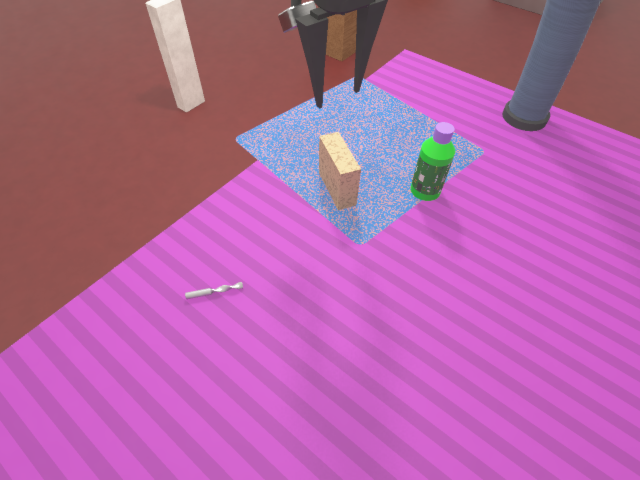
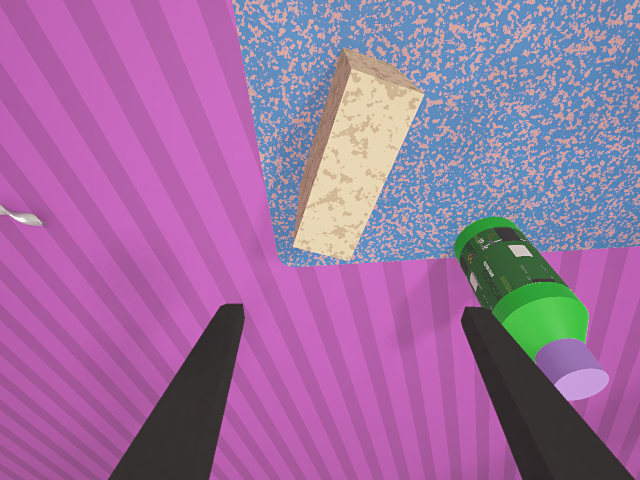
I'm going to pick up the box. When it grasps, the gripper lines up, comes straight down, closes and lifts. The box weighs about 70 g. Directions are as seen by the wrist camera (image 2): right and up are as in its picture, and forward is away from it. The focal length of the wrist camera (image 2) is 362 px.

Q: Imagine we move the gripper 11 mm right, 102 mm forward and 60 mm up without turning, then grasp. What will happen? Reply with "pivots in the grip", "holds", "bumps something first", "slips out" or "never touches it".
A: holds

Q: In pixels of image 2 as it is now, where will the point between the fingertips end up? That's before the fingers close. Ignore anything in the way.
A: (356, 168)

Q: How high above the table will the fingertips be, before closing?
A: 62 mm

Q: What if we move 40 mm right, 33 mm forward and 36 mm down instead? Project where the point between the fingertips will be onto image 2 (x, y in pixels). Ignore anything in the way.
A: (453, 392)

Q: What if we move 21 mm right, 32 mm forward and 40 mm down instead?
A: (401, 404)

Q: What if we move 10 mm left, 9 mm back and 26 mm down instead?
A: (318, 420)

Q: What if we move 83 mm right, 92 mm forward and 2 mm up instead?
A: (493, 273)

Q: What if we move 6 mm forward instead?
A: (351, 307)

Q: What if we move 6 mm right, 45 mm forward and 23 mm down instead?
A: (357, 345)

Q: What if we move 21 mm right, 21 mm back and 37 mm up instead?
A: (459, 161)

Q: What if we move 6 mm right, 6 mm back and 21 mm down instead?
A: (380, 396)
